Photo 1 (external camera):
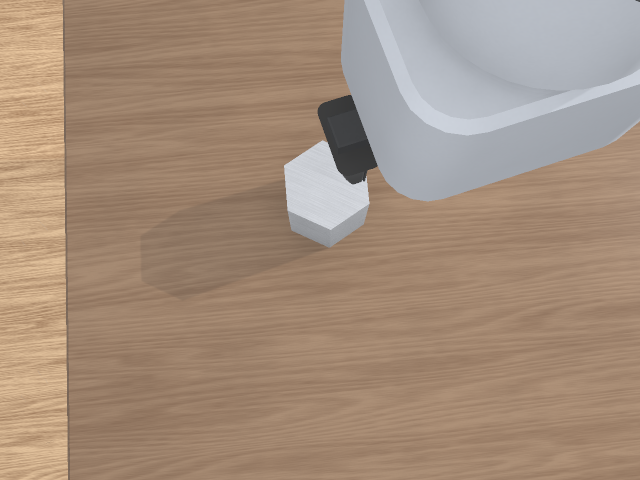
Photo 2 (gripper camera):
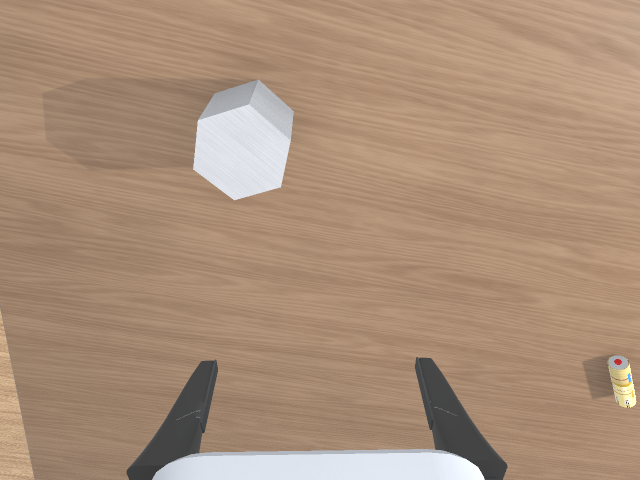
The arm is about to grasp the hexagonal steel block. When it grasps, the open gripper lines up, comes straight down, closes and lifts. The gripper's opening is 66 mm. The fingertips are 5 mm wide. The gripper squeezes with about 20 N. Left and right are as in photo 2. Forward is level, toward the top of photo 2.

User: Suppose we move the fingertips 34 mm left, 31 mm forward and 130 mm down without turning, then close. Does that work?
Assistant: Yes.

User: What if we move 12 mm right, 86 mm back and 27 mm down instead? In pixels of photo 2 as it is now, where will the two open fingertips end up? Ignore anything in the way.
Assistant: [272, 444] and [409, 442]

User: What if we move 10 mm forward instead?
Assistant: [213, 342] and [419, 339]

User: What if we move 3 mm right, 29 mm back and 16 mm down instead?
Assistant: [240, 383] and [406, 381]
